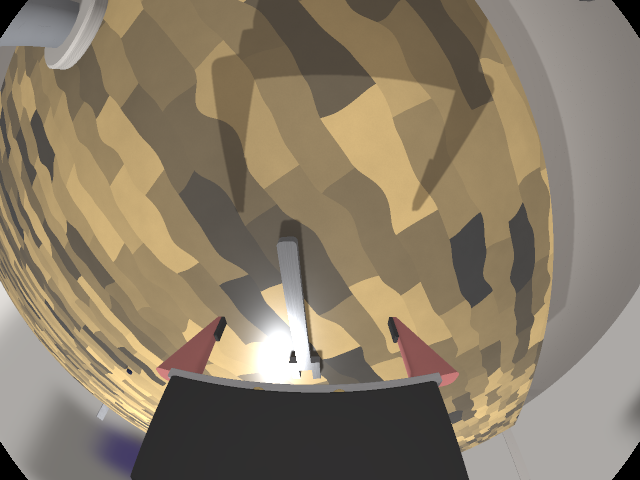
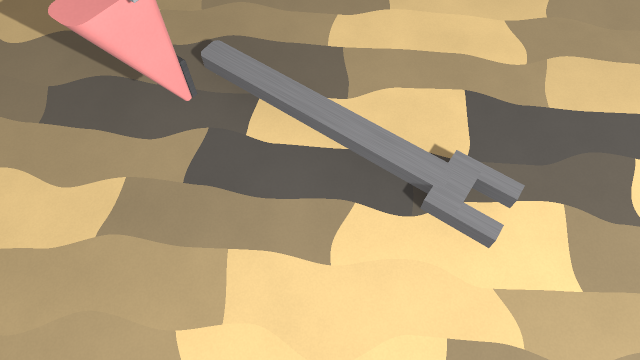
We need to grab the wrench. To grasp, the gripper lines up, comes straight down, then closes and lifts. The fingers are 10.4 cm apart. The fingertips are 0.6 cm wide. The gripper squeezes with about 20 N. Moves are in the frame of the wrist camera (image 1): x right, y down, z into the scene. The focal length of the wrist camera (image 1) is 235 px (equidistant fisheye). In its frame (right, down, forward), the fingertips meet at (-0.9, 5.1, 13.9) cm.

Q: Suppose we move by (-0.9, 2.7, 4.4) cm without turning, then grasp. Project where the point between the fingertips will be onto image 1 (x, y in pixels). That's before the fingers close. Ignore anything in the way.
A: (298, 335)

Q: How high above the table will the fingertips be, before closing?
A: 1.1 cm

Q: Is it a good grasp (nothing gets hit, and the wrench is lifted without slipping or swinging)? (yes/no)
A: no
